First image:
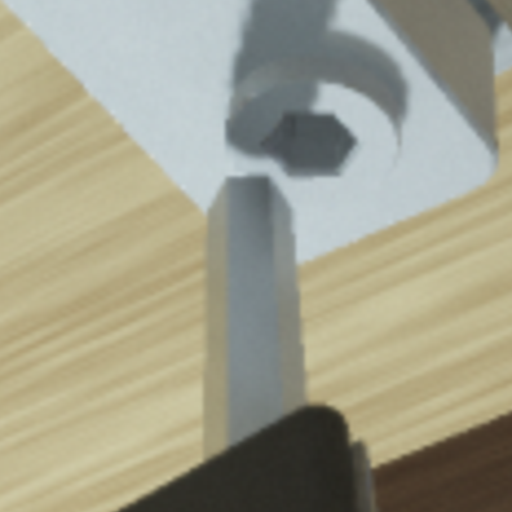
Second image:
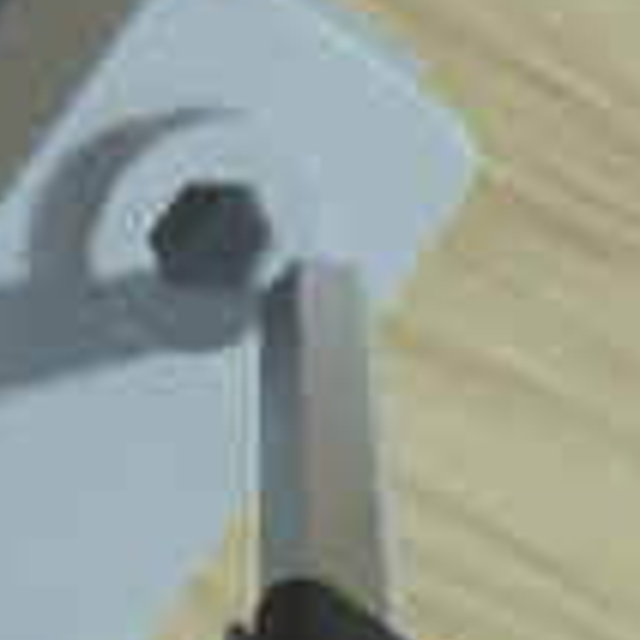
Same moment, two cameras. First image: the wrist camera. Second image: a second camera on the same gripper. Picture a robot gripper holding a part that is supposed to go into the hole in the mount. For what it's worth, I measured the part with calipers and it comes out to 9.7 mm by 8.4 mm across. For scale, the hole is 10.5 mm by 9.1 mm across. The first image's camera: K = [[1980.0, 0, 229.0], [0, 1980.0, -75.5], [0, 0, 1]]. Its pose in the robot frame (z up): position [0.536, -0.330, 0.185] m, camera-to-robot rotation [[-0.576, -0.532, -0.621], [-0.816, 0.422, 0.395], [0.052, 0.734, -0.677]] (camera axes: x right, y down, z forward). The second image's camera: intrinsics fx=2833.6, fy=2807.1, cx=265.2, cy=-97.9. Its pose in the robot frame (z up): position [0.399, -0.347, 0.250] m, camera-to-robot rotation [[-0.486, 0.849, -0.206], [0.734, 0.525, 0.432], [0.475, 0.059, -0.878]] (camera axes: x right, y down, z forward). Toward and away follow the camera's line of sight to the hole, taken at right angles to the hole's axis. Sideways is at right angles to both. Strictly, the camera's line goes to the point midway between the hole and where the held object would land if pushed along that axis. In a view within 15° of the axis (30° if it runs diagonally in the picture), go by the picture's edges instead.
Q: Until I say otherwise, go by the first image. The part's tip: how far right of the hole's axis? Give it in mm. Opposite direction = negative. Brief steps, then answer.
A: Tip at [249, 207], hole at [312, 145]
Gap along the axis ≈ 4.7 mm
Pushed straight in, it lands at [252, 178]
Its miss has a component of 57.4 px left
Scale that way ≈ 8.71 px/mm
Offset = 57.4 / 8.71 = 6.6 mm
Answer: -6.6
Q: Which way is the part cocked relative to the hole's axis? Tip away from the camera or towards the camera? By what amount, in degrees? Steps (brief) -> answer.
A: If it were straight, the part would be seen about 45° from end-on
It's seen about 25° from end-on
Its rear end leans 45 - 25 = 20° towards the camera, so its tip points away from the camera
Answer: 20 degrees away
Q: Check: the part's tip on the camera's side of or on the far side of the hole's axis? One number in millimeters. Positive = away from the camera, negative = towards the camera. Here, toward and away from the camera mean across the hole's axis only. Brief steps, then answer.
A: The first image: tip at [249, 207], hole at [312, 145]
The second image: tip at [318, 304], hole at [209, 240]
Let g be the gap along the axis, d the offset away from the first image's camera, and s the offset to the right in the first image
s ≈ -6.6 mm
In the first image it looks 7.5 mm out along the axis: 0.69 g + 0.73 d + 0.02 s = 7.5
In the second image it looks 2.6 mm across the axis (right is positive): 0.9 d + 0.43 s = 2.6
Solving: g = 4.7 mm, d = 6.0 mm
Answer: 6.0
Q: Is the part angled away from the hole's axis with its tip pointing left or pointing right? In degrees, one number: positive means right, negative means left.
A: -3
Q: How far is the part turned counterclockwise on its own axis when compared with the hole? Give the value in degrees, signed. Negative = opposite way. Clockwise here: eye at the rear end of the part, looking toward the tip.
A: -2
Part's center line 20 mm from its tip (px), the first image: [252, 288]
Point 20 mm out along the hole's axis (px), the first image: [304, 275]
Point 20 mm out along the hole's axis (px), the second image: [302, 334]
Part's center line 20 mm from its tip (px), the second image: [324, 420]
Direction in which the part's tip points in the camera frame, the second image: [0.00, -0.29, 0.96]
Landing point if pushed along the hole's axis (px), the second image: [296, 283]
